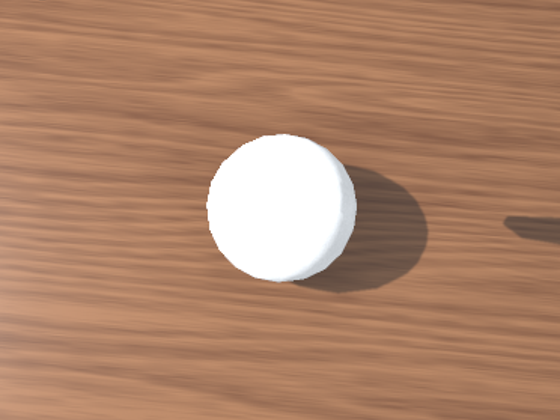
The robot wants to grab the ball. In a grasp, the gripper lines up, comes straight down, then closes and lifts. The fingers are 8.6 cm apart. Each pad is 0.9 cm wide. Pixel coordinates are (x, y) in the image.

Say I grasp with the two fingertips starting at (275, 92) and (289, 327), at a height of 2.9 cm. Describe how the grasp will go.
It's held firmly, and lifts cleanly.
